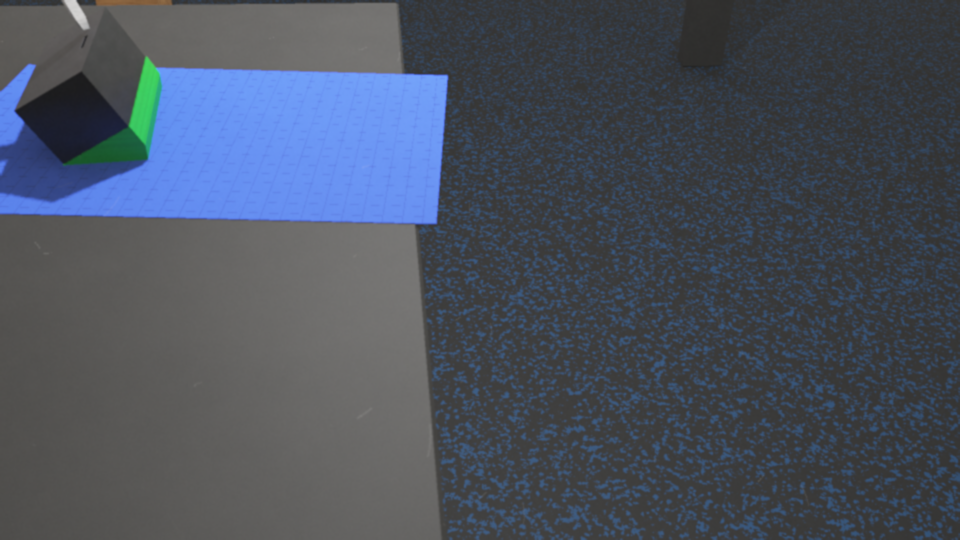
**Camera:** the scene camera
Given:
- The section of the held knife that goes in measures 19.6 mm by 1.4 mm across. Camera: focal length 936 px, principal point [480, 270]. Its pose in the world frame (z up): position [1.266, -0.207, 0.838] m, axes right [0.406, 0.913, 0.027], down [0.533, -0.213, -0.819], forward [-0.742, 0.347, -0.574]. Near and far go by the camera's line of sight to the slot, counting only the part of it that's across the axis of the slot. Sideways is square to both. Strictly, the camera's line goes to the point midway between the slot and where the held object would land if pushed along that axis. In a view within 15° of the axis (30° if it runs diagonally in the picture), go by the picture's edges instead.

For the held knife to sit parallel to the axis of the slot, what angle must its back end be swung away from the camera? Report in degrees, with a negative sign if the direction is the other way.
-16

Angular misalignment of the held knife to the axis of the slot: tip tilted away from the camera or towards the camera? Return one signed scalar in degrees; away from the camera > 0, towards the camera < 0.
-16

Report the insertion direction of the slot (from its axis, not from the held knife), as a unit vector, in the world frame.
[0.10, 0.46, -0.88]

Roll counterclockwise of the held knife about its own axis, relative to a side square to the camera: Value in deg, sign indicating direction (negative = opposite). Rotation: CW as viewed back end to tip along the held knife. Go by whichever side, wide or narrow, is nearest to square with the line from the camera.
-18

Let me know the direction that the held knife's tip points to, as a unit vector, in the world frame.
[0.39, 0.32, -0.86]

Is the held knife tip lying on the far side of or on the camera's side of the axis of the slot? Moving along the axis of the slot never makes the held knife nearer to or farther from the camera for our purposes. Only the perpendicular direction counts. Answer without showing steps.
Far side

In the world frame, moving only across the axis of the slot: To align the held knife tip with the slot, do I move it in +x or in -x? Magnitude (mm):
Can't tell exactly from this view: probably between 9.0 mm +x and 19.0 mm +x. A closer look or another angle would help.

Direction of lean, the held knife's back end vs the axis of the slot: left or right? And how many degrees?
9 degrees right

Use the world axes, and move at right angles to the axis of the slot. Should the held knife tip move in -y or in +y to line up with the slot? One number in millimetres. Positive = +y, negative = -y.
-4.2
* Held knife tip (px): [86, 29]
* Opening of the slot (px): [83, 41]
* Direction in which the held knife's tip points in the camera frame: [0.43, 0.85, 0.32]
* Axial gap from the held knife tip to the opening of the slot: 2.0 mm
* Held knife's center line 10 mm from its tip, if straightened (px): [75, 16]
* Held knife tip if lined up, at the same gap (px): [81, 39]
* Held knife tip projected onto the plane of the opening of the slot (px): [88, 32]
